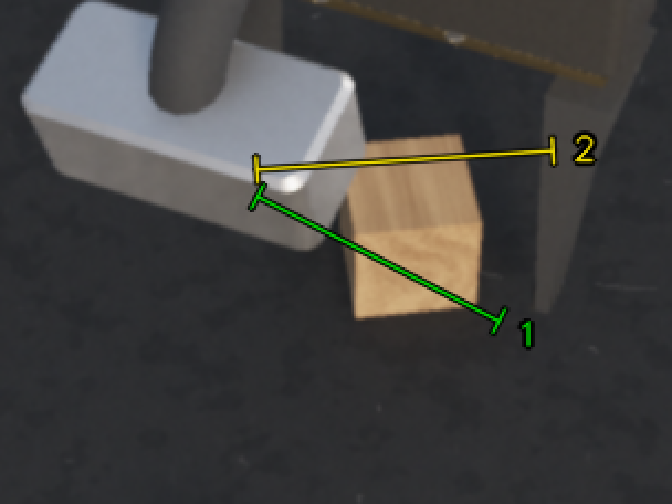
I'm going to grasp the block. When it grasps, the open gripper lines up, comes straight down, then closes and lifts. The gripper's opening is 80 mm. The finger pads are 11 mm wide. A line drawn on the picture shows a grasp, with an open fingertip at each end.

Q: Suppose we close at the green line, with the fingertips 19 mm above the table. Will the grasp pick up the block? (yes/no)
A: no
